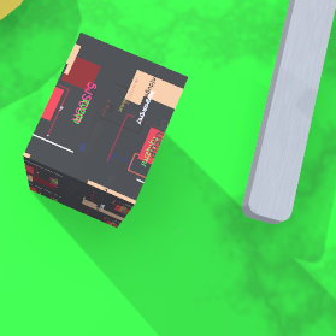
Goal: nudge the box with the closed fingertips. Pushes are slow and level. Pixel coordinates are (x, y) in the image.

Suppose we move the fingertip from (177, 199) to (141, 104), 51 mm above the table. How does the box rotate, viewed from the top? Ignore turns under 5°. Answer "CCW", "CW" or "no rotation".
CCW
